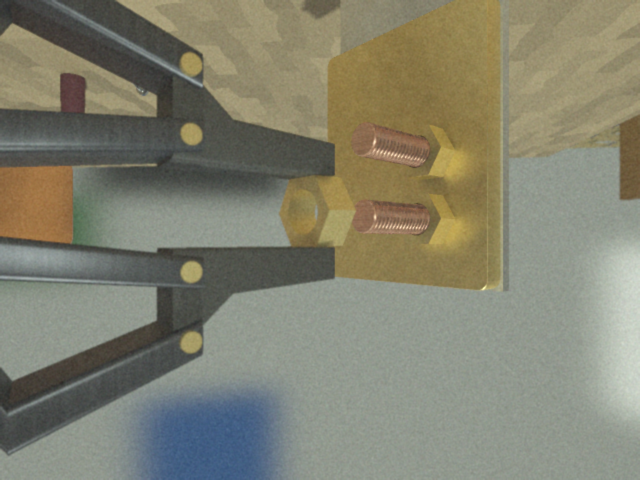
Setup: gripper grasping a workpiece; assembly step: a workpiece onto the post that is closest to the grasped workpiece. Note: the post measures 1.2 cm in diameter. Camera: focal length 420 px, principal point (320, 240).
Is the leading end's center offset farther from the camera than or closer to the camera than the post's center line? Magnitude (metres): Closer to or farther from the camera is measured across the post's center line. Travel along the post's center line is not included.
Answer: closer, 0.0075 m

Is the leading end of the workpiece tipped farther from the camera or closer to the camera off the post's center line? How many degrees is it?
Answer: 0°

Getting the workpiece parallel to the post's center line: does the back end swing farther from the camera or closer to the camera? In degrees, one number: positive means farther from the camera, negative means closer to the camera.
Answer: 0
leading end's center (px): (329, 212)
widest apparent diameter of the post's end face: 34 px
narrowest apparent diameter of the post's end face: 25 px
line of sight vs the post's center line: 43°
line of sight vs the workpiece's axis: 47°
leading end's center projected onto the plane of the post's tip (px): (379, 215)
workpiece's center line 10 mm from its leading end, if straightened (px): (302, 210)
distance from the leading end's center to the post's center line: 0.0075 m
